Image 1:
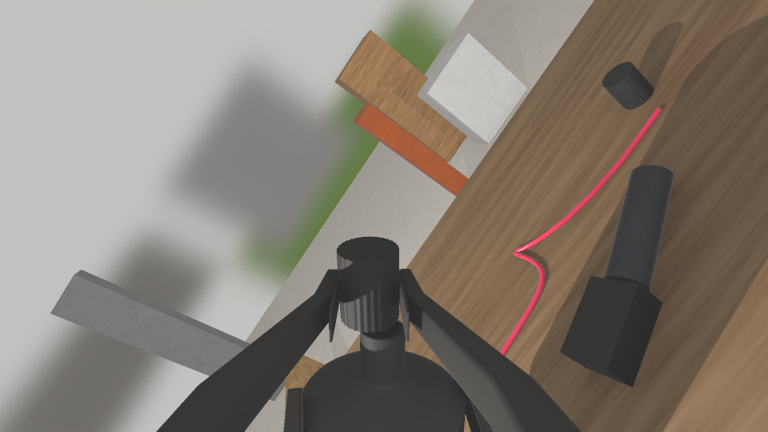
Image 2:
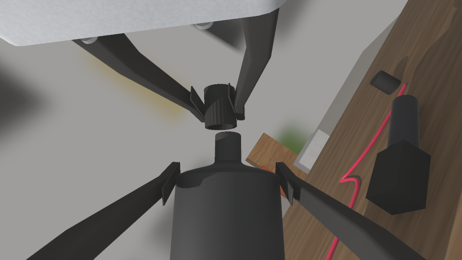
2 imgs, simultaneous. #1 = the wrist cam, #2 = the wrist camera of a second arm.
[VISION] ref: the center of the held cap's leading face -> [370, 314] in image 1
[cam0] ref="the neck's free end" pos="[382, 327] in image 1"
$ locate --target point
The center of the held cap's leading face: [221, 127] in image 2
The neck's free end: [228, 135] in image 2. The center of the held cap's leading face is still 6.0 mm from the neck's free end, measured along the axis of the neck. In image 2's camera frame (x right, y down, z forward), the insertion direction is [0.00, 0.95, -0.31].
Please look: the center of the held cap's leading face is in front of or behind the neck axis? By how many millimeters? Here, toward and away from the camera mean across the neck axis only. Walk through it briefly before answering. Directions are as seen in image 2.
Image 2: leading end at [221, 127], neck at [228, 135]
Image 1: leading end at [370, 314], neck at [382, 327]
Let g be the gap along the axis, d the offset away from image 2's camera, and s the offset to the right in image 2
s ≈ -5.1 mm
In image 2 it looks 5.6 mm out along the axis: 0.96 g - 0.29 d = 5.6
In image 1 it looks 4.8 mm out along the axis: 0.88 g + 0.46 d + 0.11 s = 4.8
Solving: g = 5.9 mm, d = 0.3 mm
=> 0.3 mm behind

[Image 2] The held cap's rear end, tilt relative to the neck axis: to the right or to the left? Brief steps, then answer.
Leading end at [221, 127]
20 mm back along its center line: [219, 100]
If it were straight, that would be at [221, 101]
The difference has a component of 1.5 px to the left
At about 1.37 px/mm, that's 1.5 / 1.37 = 1.1 mm
Its rear end leans asin(1.1 / 20) = 3° that way, so its leading end points to the right
=> Left

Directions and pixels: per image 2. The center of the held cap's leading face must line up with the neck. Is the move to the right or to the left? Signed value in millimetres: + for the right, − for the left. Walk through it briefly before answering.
Leading end at [221, 127], neck at [228, 135]
Gap along the axis ≈ 6.0 mm
Pushed straight on, it lands at [220, 135]
Its miss has a component of 7.2 px to the left
Scale that way ≈ 1.43 px/mm
Offset = 7.2 / 1.43 = 5.0 mm
=> 5.0

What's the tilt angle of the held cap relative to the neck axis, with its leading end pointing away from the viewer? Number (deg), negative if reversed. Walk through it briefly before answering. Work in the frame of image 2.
Leading end at [221, 127]
20 mm back along its center line: [219, 100]
If it were straight, that would be at [221, 101]
The difference has a component of 1.6 px toward the viewer
At about 0.6 px/mm, that's 1.6 / 0.6 = 2.7 mm
Its rear end leans asin(2.7 / 20) = 8° that way, so its leading end points away from the viewer
=> 8
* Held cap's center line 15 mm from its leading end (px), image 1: [368, 280]
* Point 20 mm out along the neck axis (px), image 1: [383, 279]
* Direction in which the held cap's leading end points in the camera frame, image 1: [0.01, 0.94, 0.33]
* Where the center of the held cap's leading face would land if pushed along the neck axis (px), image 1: [370, 328]

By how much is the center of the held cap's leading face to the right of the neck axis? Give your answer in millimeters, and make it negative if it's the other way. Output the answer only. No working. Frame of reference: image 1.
-5.0

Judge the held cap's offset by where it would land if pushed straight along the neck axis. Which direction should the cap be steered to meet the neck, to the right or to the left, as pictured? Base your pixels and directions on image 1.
It should be steered to the right.
